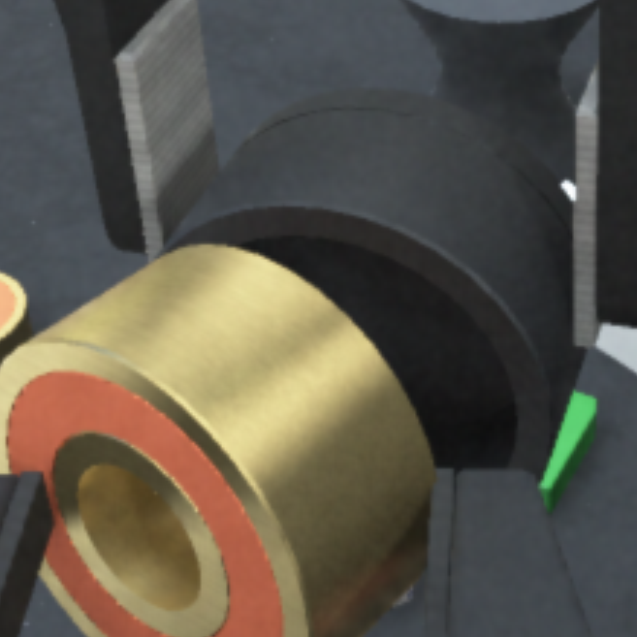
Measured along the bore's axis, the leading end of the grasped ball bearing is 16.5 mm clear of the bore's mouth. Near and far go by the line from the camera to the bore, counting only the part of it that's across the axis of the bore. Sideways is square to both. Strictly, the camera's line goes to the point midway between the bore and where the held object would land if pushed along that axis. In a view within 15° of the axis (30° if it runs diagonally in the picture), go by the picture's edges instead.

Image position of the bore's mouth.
[336, 391]
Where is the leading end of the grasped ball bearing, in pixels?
[273, 429]
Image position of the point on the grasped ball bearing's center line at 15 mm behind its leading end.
[159, 521]
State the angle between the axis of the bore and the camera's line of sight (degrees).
45°
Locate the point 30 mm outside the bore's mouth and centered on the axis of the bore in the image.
[221, 606]
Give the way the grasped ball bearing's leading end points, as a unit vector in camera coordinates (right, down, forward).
[0.56, -0.38, 0.74]
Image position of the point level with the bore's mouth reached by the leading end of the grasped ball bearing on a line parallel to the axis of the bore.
[334, 322]
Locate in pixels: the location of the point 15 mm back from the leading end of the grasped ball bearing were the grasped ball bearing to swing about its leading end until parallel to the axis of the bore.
[208, 545]
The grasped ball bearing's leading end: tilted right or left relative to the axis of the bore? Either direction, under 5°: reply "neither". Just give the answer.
right
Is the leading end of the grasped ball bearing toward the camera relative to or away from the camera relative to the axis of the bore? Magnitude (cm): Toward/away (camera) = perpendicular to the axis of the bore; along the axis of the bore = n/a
toward, 0.8 cm
